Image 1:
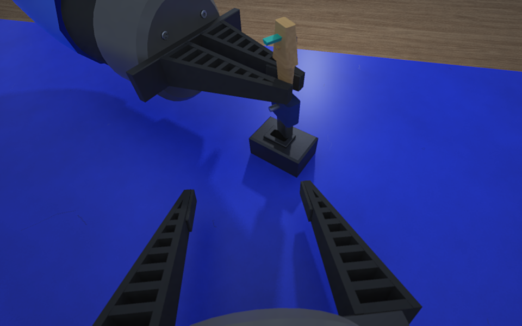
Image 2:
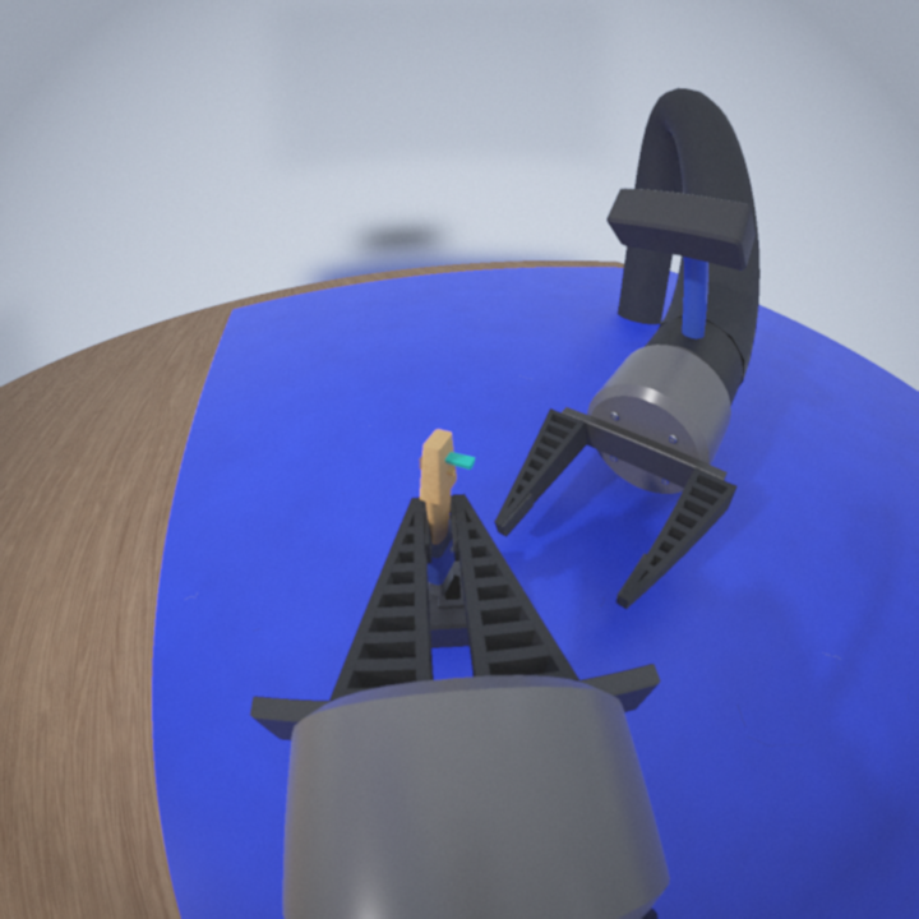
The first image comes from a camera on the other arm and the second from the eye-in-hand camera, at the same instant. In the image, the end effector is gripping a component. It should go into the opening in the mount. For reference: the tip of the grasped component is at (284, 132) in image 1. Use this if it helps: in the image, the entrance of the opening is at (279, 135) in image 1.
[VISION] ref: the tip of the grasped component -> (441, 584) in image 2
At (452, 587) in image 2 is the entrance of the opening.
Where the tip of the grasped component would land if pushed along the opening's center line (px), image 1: (284, 132)
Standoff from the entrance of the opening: 0.02 cm

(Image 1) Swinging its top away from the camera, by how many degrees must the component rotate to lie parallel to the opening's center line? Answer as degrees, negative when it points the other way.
1
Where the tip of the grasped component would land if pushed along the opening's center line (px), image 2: (441, 585)
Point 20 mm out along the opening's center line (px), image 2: (451, 557)
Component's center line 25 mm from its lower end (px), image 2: (440, 546)

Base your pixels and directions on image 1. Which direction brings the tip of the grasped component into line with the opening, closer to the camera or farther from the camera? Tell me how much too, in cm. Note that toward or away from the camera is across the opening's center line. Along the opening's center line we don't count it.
0.31 cm closer

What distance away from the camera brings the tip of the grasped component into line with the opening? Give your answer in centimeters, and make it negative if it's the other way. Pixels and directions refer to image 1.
-0.31

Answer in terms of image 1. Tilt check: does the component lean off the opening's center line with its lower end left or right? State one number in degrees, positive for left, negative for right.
-1

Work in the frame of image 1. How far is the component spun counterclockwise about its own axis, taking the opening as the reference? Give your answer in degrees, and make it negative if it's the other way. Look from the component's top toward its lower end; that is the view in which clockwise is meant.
-26

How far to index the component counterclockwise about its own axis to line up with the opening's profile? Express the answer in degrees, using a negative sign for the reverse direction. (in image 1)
26
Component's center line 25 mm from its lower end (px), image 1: (284, 104)

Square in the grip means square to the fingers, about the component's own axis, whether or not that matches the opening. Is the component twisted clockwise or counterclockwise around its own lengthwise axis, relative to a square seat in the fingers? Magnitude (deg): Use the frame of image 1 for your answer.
27° clockwise

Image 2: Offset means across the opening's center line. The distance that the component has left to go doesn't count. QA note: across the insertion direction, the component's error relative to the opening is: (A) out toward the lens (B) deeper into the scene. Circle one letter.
B

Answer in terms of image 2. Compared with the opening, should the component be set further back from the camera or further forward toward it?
Further forward
